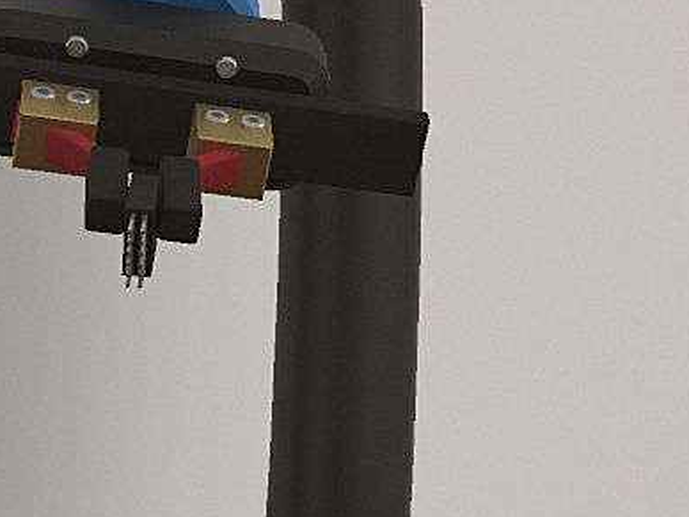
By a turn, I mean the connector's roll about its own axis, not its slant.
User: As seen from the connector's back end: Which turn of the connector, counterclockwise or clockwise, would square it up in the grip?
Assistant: Counterclockwise
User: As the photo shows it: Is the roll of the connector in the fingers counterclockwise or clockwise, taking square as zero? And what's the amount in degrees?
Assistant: 6° counterclockwise
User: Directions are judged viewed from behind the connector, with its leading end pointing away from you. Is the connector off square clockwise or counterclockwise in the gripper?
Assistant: Clockwise
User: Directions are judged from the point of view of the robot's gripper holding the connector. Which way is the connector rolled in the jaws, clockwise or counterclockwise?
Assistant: Clockwise
